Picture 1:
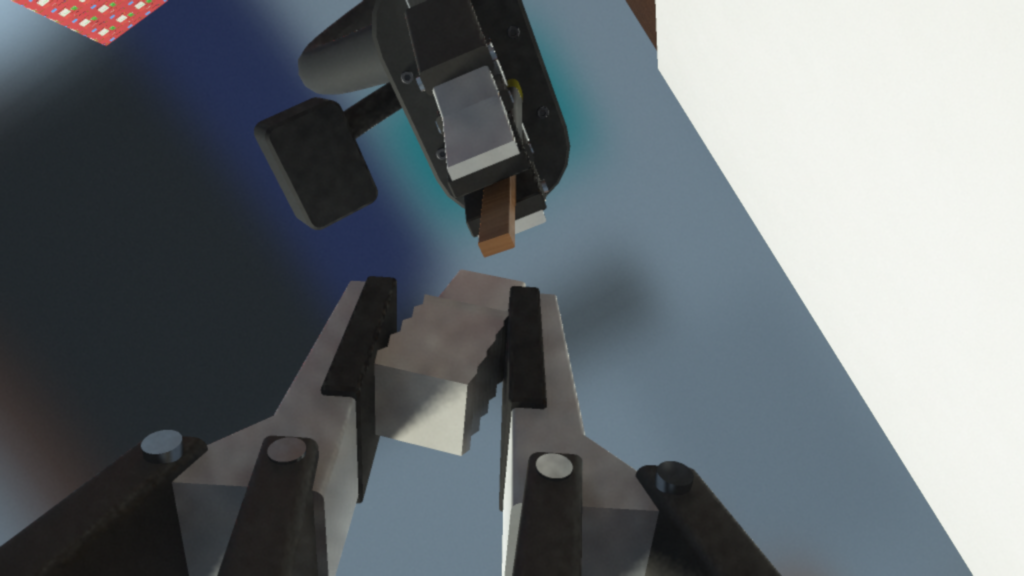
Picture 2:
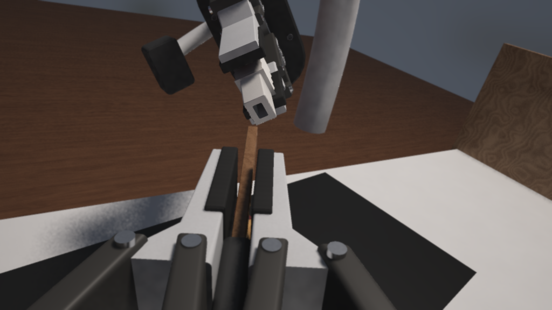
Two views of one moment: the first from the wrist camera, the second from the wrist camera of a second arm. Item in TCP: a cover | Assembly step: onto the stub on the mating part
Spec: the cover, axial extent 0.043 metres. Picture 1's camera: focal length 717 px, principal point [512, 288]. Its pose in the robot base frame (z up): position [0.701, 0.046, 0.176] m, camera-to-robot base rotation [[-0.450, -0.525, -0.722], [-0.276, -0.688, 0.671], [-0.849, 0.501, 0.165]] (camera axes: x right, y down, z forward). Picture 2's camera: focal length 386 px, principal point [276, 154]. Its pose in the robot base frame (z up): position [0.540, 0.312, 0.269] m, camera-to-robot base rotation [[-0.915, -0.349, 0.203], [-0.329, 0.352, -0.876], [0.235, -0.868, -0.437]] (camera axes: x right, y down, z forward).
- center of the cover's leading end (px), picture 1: [490, 297]
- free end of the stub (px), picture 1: [496, 245]
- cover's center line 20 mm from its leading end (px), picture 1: [461, 342]
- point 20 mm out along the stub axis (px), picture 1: [493, 289]
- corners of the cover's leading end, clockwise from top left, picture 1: [459, 268], [526, 281], [521, 327], [456, 313]
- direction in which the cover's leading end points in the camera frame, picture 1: [0.25, -0.41, 0.88]
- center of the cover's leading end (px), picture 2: [260, 110]
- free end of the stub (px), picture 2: [252, 134]
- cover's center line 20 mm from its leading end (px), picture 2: [255, 86]
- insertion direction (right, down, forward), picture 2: [-0.02, 0.56, -0.83]
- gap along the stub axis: 18.6 mm
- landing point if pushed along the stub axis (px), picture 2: [258, 131]
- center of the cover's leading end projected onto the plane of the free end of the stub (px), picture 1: [493, 256]

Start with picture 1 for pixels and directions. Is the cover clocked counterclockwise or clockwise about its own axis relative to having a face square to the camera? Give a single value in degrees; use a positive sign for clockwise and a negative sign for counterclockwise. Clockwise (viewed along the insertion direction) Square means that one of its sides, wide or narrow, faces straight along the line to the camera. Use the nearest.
-24

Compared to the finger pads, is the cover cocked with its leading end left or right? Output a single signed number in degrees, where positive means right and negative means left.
14

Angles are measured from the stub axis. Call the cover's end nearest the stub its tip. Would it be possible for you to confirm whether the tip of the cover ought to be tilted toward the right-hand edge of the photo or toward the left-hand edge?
It ought to be tilted toward the left-hand edge.

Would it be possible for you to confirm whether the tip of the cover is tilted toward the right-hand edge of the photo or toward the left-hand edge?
It is tilted toward the right-hand edge.

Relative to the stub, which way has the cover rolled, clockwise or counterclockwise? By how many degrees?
26° clockwise

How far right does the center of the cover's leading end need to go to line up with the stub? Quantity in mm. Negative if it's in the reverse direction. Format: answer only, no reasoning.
0.6

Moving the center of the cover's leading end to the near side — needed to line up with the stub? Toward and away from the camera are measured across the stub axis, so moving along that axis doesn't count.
yes

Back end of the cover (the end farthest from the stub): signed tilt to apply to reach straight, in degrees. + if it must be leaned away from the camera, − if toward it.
5°

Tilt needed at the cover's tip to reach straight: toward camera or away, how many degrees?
Toward, 5°
